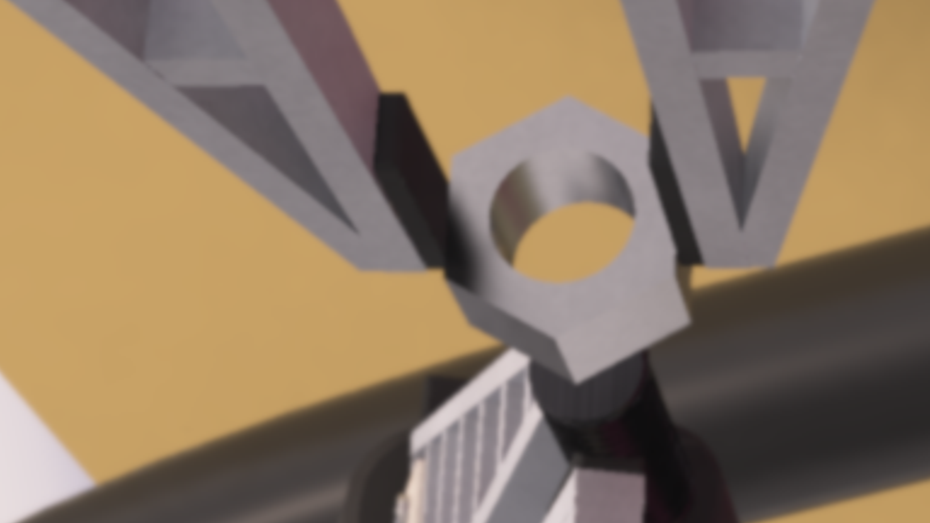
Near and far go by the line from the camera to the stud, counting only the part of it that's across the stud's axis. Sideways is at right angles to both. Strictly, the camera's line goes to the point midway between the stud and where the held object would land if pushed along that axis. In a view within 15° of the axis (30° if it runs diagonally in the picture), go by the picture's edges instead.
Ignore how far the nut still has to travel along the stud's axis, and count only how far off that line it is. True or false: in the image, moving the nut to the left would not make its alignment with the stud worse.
True

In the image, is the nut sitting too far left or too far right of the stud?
Right

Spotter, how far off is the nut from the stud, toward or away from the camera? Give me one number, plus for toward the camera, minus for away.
+1.3 mm
